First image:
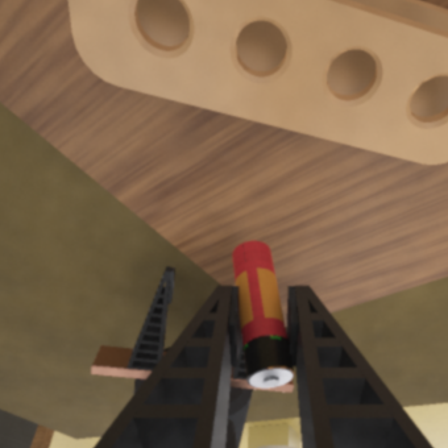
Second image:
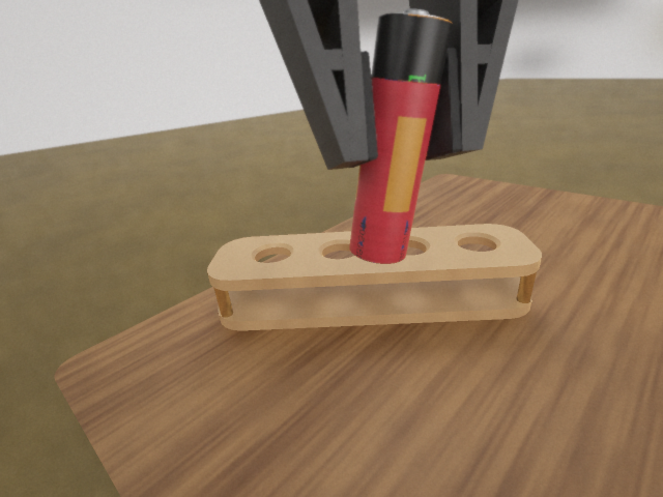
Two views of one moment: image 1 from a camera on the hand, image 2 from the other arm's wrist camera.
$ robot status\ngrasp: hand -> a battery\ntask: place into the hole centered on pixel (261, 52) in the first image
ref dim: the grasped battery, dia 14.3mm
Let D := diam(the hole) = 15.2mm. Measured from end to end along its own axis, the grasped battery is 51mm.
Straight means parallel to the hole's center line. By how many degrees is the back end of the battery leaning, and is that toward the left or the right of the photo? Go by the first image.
9.6°, toward the right.

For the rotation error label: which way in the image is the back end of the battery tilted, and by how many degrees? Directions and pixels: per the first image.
Right, 9.6°

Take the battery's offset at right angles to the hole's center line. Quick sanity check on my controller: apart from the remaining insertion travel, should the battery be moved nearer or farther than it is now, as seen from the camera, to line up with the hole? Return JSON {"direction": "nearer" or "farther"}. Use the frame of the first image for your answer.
{"direction": "nearer"}

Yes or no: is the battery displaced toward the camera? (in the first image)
No
